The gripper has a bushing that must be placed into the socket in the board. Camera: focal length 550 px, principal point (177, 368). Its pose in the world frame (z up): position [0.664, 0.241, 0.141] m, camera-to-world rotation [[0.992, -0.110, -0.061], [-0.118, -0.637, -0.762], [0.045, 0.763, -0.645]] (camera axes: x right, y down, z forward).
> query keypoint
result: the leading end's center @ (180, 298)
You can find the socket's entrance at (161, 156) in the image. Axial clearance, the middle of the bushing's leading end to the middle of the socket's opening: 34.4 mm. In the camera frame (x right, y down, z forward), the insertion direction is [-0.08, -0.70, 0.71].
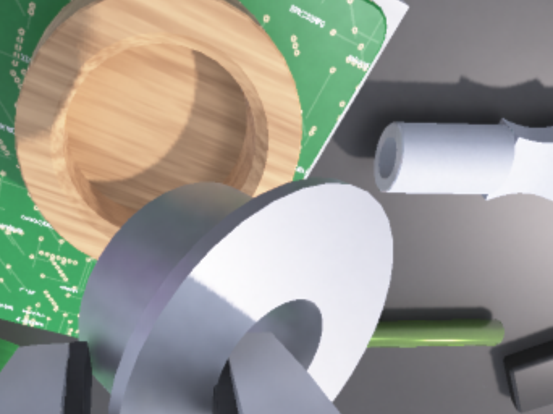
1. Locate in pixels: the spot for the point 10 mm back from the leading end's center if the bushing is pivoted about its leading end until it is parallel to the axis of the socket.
(187, 343)
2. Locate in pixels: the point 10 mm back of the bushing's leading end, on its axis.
(225, 331)
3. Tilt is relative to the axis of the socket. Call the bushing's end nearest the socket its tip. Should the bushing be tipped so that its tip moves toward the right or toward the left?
Its tip should move toward the right.
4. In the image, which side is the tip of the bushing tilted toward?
Left
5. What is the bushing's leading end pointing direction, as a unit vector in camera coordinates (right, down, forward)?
[-0.61, -0.53, 0.59]
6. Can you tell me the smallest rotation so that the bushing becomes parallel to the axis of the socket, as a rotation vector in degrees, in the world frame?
[-1, -33, 3]
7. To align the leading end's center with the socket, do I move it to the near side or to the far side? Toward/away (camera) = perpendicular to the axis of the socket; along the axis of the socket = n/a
Near side
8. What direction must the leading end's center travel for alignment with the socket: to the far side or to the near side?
Near side
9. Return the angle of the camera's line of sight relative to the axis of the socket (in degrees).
24
